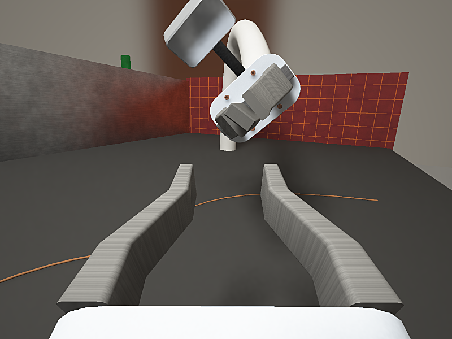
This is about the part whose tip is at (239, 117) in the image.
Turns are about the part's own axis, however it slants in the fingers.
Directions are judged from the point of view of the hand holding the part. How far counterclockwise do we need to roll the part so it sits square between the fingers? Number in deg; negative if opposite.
14
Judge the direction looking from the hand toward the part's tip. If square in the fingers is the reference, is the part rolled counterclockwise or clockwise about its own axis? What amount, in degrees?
14° clockwise
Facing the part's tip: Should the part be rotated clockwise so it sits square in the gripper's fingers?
Yes
